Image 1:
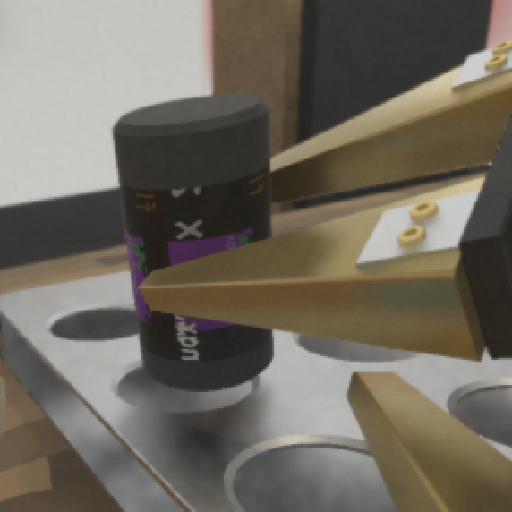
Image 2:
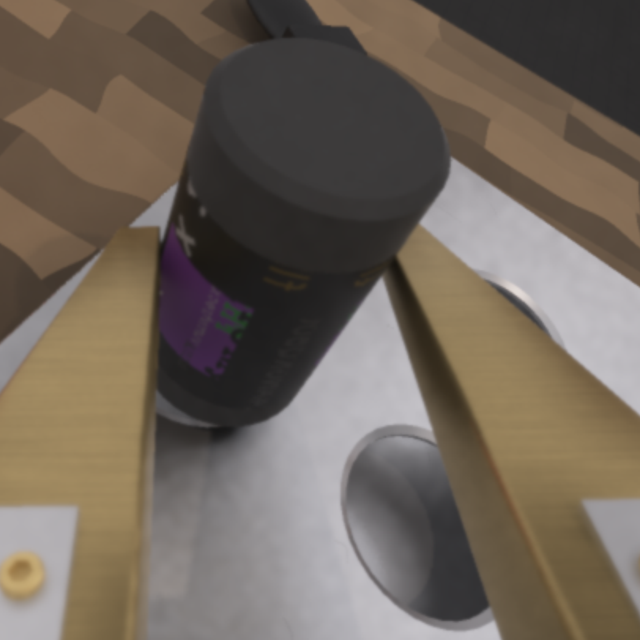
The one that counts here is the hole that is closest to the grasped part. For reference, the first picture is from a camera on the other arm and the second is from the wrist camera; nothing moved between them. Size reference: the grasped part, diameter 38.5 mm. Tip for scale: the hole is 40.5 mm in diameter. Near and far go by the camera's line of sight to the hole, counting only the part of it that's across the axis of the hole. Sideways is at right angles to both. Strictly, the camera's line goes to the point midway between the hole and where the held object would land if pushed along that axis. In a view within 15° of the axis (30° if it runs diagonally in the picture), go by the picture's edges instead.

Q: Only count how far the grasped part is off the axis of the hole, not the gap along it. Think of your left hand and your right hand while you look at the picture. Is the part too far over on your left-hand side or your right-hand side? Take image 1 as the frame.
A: It's too far over on the right-hand side.

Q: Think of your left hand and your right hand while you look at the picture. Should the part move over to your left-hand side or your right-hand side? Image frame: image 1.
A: It should move over to the left-hand side.

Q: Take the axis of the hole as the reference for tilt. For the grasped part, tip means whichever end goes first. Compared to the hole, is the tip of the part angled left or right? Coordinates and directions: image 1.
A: Right.

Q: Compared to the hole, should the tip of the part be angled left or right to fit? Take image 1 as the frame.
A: Left.

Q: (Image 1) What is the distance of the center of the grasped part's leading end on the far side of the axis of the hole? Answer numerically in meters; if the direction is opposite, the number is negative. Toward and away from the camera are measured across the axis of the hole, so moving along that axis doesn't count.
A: 0.0013

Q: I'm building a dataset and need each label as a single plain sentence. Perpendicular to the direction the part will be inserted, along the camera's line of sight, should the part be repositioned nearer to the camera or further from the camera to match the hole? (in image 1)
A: It should be repositioned nearer to the camera.

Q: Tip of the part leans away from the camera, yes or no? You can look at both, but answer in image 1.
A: Yes
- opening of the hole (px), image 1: [184, 379]
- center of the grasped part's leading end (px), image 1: [207, 361]
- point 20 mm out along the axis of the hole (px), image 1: [182, 316]
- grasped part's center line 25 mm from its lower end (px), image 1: [201, 283]
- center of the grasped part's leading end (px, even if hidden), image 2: [220, 350]
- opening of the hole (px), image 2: [194, 336]
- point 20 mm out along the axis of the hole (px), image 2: [225, 289]
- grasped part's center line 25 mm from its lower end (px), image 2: [250, 286]
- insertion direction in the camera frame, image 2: [-0.32, 0.58, 0.75]
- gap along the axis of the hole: 0.0050 m
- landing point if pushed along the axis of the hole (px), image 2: [213, 360]
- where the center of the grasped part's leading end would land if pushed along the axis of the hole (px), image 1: [207, 377]

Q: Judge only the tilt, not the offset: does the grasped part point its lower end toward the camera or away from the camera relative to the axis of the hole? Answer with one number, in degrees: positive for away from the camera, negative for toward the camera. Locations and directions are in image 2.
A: 4

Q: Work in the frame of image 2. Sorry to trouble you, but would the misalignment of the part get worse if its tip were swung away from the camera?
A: Yes

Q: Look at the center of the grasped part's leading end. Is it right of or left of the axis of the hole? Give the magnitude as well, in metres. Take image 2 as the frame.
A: 0.0066 m right

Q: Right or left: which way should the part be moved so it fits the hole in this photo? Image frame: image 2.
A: left

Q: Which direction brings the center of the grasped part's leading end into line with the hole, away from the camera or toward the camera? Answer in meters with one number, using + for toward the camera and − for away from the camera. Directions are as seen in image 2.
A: -0.0026

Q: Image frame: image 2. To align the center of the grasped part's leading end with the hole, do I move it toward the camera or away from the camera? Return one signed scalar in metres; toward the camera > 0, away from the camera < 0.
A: -0.0026
